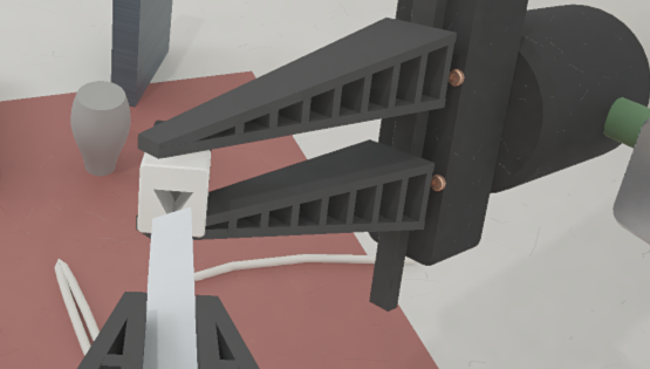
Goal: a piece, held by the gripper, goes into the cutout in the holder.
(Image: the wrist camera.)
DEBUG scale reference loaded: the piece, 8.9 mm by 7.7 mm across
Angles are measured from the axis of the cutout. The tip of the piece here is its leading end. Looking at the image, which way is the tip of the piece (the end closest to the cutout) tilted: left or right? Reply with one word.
left
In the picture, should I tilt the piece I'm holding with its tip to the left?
No
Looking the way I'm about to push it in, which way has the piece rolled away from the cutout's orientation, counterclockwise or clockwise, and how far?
Counterclockwise, 22°.
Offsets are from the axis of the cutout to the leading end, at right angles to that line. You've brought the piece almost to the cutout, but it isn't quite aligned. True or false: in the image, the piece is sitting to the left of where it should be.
False
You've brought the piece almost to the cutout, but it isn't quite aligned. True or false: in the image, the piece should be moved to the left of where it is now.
True
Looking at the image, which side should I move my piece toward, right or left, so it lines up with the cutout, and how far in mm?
Left, 1.5 mm
